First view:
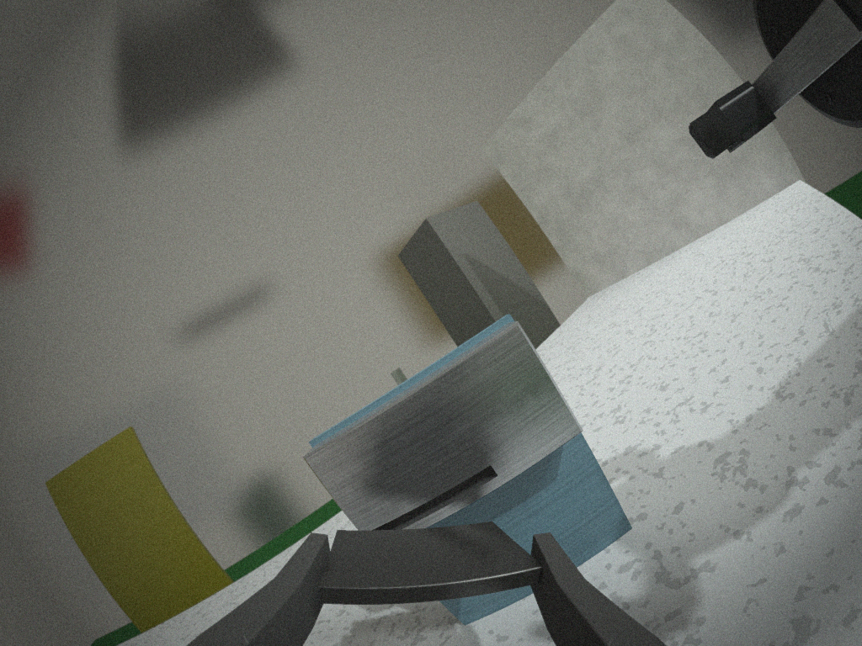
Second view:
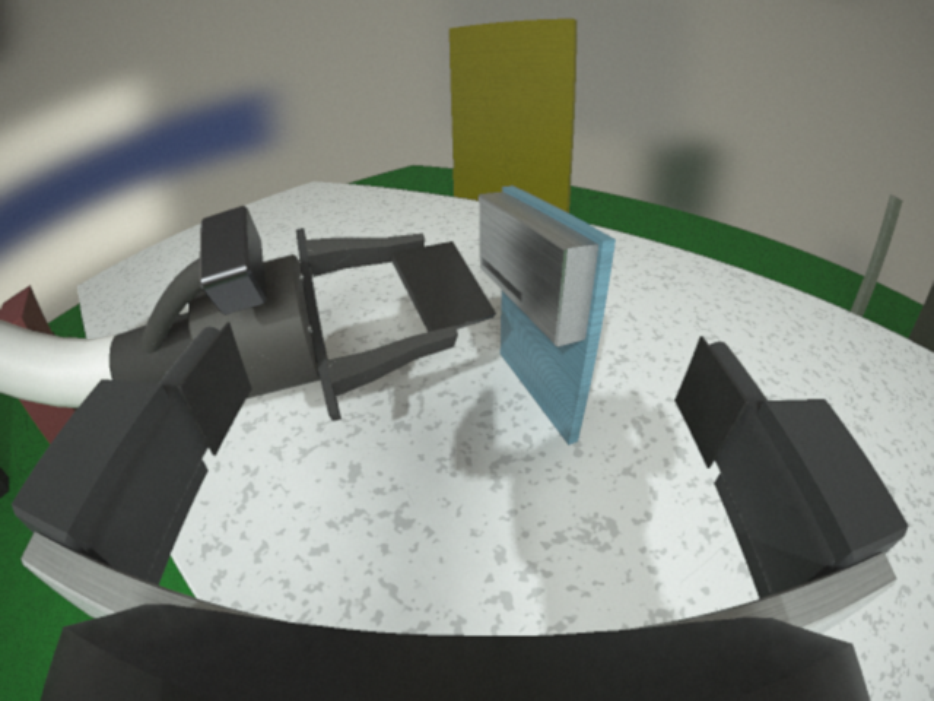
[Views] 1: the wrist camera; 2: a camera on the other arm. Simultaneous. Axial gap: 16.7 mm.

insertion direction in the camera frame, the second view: [0.93, -0.24, 0.29]
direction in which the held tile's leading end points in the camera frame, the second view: [0.80, -0.30, 0.52]

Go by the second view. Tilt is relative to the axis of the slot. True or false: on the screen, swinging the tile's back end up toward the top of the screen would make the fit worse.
False
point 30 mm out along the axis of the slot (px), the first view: (431,544)

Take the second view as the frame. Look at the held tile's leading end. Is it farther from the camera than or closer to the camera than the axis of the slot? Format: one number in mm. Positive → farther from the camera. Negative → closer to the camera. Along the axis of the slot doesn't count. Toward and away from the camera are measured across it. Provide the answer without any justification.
6.9
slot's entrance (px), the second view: (500,277)
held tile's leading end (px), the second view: (472,277)
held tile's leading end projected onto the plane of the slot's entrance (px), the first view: (418,514)
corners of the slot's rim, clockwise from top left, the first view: (370,530), (490,465), (498,475), (378,540)
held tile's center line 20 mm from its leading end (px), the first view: (423,555)
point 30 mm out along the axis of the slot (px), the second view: (457,285)

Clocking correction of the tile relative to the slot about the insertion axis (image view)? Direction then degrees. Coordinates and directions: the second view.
CCW 32 deg
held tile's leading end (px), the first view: (416,535)

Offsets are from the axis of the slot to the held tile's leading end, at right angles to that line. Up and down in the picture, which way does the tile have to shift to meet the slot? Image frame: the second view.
Down

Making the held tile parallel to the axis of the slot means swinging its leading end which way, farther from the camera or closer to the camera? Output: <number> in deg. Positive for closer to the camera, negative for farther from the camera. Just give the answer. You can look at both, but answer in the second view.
15

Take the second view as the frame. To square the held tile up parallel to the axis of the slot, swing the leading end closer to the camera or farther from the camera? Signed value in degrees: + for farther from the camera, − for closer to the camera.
-15
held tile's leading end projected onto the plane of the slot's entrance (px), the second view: (495,273)
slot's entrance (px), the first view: (432,506)
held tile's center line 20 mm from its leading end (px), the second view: (447,284)

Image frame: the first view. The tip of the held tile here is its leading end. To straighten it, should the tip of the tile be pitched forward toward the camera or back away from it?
The tip should be pitched forward toward the camera.

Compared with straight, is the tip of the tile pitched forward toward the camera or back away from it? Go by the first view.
The tip is pitched back away from the camera.

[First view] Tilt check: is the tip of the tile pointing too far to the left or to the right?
left

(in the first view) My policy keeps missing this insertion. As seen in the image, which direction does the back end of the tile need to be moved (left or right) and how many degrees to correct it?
Left, 9 degrees
